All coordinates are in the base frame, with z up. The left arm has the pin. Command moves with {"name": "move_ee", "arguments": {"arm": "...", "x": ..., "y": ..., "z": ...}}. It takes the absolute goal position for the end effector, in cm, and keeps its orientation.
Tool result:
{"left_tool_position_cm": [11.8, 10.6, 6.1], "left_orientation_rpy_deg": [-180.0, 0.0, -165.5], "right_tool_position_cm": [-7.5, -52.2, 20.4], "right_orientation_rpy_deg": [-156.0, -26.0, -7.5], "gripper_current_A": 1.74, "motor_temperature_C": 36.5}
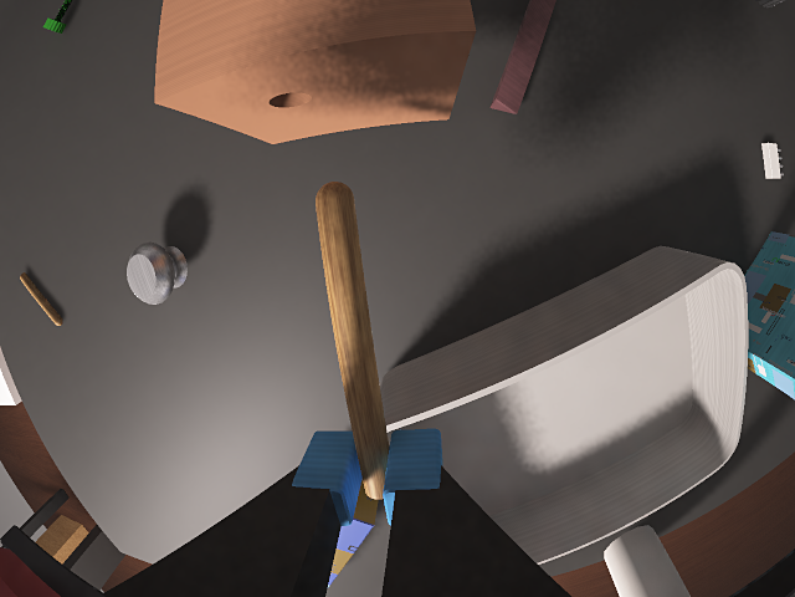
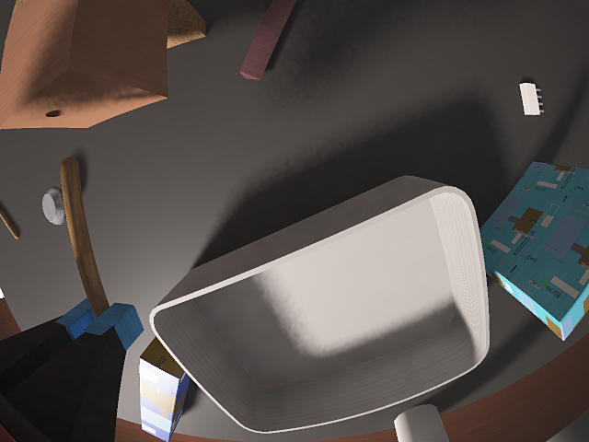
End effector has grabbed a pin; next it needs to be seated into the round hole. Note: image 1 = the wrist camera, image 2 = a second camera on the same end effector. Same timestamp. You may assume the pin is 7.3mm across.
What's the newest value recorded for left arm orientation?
[-180.0, 0.0, -165.5]
